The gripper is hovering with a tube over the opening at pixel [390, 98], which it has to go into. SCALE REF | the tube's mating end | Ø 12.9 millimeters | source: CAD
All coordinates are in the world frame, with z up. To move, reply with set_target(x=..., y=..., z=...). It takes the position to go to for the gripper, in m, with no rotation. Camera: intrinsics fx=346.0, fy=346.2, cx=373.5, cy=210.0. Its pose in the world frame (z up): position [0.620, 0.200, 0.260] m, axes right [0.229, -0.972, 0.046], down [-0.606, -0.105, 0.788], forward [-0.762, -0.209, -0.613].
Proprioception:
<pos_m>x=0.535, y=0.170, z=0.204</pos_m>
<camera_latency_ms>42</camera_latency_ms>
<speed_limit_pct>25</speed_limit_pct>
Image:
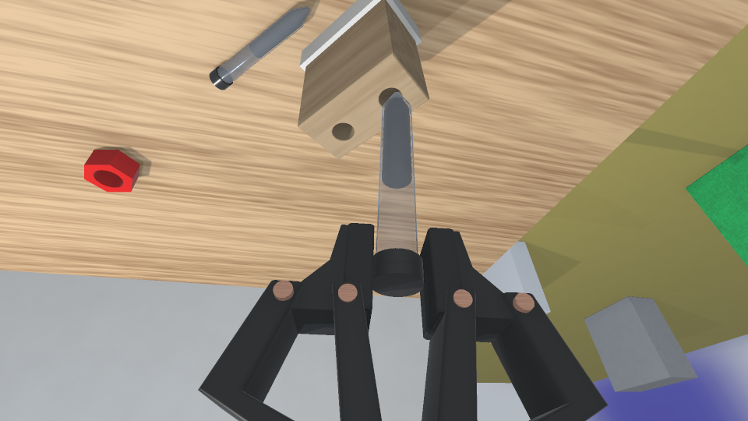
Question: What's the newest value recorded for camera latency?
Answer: 42 ms
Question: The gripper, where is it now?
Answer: x=0.535, y=0.170, z=0.204
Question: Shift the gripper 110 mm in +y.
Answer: set_target(x=0.535, y=0.280, z=0.204)
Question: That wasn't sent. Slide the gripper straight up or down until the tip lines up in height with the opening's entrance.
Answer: set_target(x=0.535, y=0.170, z=0.171)
